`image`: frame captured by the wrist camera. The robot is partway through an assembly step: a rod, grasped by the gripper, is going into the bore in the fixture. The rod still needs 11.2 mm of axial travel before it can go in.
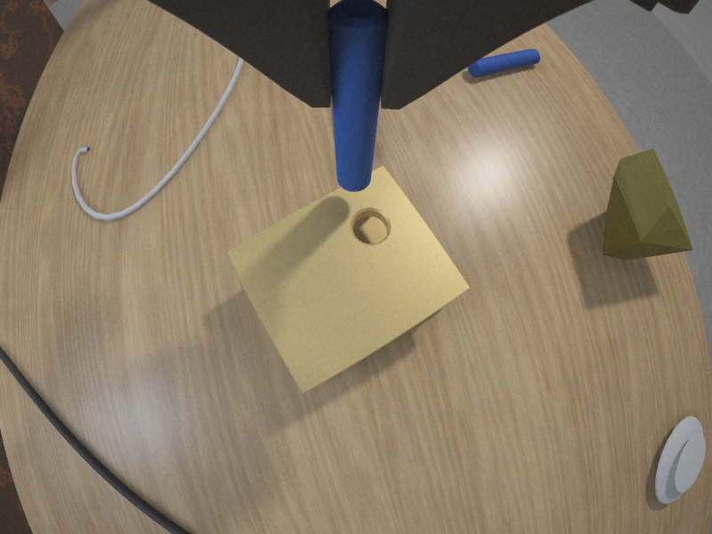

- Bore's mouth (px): (370, 226)
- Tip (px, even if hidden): (353, 179)
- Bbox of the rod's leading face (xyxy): [340, 168, 366, 190]
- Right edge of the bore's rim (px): (388, 227)
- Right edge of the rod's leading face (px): (367, 180)
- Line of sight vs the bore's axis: 22°
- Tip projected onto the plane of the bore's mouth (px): (353, 192)
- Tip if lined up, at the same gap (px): (372, 215)
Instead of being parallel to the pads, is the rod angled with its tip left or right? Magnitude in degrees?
0°
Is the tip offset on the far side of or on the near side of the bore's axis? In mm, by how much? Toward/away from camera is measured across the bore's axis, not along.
Far side, 15.2 mm
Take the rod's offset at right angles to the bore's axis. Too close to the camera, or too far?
Too far.
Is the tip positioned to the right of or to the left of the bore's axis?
Left
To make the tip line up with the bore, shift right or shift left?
Right
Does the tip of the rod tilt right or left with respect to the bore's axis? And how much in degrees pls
0°
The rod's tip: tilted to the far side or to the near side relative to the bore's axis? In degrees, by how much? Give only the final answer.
Near side, 1°
